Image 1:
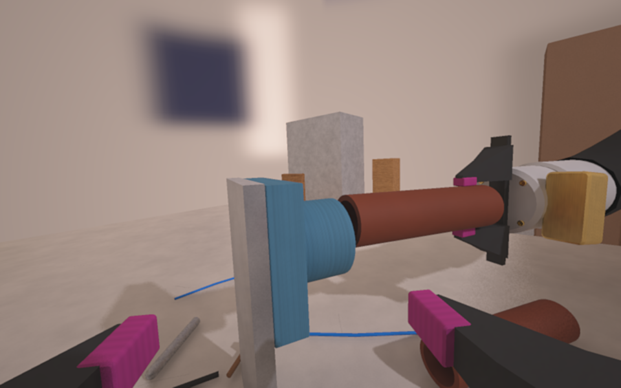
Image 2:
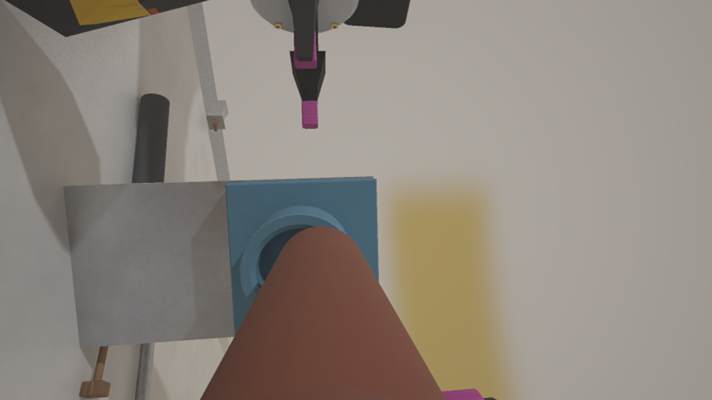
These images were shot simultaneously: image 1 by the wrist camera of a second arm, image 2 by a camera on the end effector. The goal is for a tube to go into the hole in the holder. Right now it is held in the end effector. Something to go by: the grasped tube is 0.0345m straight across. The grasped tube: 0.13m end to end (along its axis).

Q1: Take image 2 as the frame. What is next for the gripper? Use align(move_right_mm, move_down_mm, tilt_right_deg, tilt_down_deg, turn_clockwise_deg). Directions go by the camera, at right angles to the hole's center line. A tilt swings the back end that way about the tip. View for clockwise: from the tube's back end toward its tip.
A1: align(-8.5, 2.7, 1, 2, 0)
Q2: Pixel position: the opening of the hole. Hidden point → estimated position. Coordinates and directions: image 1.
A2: (334, 235)
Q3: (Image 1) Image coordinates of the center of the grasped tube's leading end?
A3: (346, 221)
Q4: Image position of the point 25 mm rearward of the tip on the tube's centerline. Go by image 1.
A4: (378, 217)
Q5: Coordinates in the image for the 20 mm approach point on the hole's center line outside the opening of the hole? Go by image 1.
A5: (360, 230)
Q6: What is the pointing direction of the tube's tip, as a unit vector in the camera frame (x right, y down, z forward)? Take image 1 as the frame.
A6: [-0.93, 0.06, -0.36]
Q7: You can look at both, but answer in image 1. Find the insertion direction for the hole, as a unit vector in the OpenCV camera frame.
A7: [-0.92, 0.08, -0.39]
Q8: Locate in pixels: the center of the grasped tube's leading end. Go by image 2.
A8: (321, 269)
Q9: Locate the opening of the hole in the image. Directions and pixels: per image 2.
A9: (299, 272)
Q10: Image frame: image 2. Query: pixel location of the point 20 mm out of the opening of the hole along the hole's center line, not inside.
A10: (298, 286)
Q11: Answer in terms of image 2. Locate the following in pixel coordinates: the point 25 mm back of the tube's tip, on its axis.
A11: (321, 285)
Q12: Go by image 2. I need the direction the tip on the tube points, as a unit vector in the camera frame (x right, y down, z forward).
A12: [-0.09, -0.06, 0.99]
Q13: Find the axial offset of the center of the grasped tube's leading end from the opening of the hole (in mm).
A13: 7.6
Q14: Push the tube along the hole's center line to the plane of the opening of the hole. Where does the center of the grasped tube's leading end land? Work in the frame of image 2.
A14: (320, 265)
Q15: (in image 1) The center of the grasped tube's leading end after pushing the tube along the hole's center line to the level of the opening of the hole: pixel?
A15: (336, 222)
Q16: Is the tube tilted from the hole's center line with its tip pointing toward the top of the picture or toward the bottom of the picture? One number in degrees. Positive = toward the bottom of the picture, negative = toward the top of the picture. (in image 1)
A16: -2
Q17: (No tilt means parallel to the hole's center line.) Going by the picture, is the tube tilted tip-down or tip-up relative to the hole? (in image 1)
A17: tip-up
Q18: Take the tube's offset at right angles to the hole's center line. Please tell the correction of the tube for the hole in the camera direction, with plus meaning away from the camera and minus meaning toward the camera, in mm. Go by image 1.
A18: +4.9 mm
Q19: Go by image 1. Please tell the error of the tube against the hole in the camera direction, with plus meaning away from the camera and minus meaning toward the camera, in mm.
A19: -4.9 mm
